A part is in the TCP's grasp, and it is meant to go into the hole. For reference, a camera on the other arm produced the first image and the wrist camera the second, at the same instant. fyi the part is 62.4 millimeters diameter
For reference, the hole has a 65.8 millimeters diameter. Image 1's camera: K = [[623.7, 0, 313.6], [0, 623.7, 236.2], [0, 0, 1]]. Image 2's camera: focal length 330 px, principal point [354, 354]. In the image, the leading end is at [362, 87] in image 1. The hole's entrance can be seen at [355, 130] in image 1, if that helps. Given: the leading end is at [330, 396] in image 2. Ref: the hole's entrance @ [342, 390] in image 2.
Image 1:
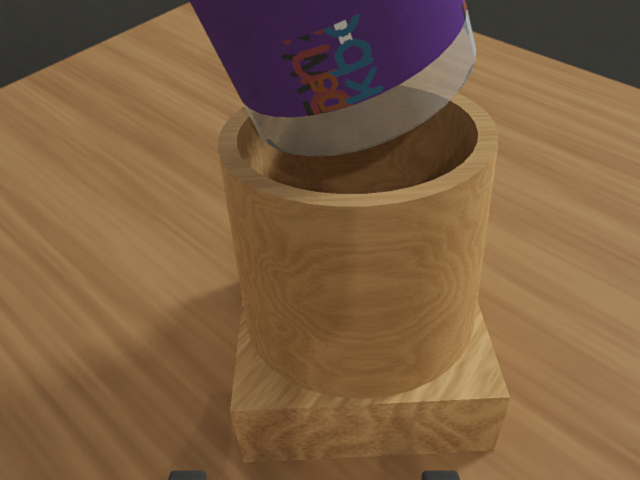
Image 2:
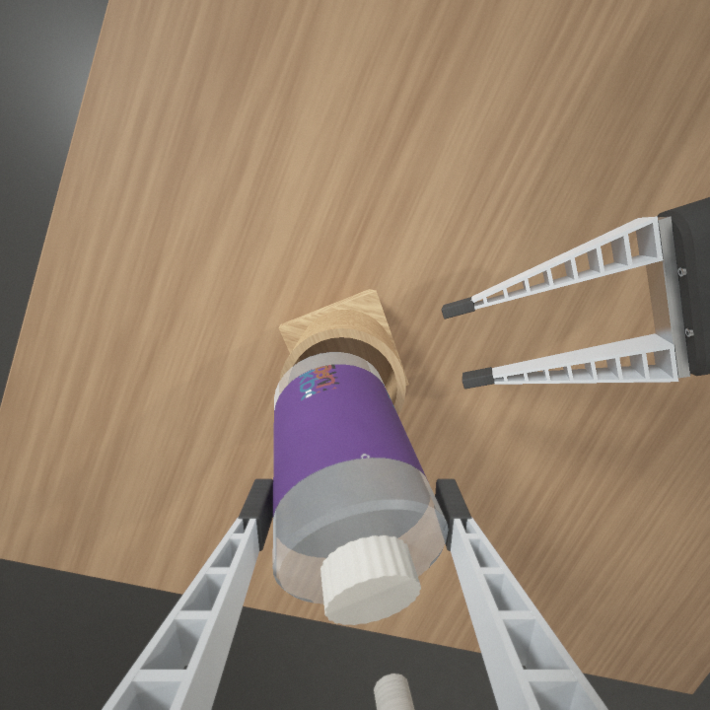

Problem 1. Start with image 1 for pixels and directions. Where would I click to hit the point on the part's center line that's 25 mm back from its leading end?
[331, 3]
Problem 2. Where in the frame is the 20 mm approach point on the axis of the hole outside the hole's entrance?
[354, 59]
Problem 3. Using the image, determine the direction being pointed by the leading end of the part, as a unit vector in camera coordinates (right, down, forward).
[0.36, 0.69, 0.63]
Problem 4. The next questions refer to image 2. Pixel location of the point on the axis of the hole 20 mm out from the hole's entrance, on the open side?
[341, 404]
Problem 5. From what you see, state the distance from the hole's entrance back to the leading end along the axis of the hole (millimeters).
9.6 mm
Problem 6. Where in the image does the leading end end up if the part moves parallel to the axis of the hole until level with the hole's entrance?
[331, 390]
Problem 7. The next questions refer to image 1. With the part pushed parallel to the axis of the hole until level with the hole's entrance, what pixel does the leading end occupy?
[362, 119]
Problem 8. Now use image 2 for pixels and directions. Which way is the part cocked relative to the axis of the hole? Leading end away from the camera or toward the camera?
Toward
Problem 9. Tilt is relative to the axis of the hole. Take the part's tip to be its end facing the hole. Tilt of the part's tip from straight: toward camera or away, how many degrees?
Toward, 13.4°
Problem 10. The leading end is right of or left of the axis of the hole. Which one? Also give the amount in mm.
Left, 6.8 mm
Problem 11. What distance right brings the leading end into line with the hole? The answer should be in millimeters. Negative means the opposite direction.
6.8
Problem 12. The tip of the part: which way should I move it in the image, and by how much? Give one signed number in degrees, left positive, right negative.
-13.3°
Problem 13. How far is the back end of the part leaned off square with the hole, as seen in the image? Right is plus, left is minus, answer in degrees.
13.3°
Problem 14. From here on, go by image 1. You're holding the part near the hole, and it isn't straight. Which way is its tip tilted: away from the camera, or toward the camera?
away
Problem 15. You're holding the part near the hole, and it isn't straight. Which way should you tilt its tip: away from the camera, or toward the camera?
toward
